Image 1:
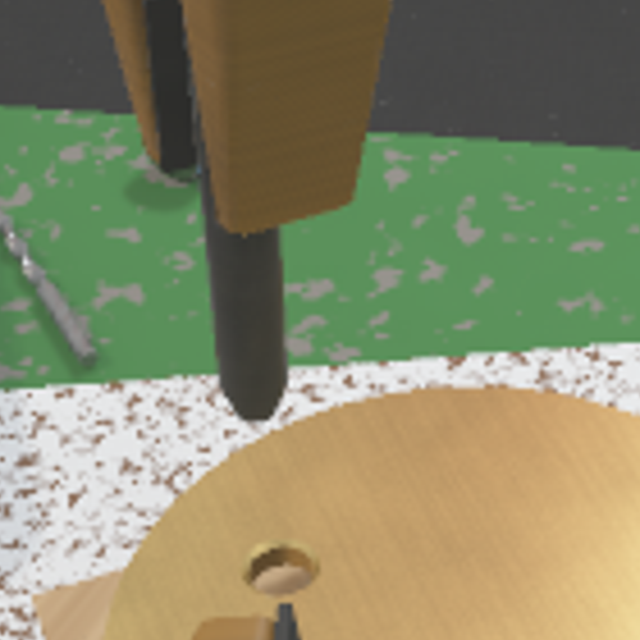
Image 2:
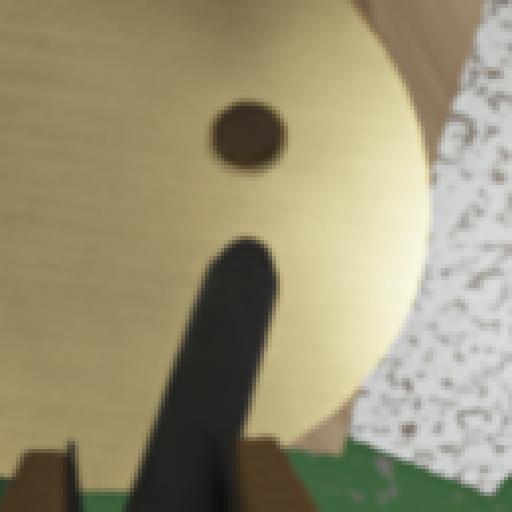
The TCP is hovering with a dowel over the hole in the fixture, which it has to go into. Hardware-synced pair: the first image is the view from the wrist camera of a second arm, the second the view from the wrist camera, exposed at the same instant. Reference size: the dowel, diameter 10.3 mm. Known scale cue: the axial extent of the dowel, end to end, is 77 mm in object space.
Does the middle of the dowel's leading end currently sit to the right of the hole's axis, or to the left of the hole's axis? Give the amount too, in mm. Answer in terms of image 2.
0 mm
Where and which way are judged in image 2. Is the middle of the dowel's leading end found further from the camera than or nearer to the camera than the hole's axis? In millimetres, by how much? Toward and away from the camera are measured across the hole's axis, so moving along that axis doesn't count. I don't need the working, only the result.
0 mm
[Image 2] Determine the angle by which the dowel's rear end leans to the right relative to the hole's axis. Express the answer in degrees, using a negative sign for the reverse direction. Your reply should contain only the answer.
-9
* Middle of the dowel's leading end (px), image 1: (255, 405)
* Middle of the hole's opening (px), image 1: (280, 567)
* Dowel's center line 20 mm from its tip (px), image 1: (248, 314)
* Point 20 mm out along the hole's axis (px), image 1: (266, 480)
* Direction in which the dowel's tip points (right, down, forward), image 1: [-0.09, 0.55, 0.83]
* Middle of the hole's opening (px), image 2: (246, 140)
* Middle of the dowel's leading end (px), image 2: (248, 258)
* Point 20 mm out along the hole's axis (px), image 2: (247, 201)
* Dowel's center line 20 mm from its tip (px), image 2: (223, 344)
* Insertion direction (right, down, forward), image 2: [0.08, -0.67, 0.74]
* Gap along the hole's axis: 35 mm
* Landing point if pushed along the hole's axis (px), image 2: (247, 140)
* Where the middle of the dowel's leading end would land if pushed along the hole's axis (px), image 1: (281, 566)
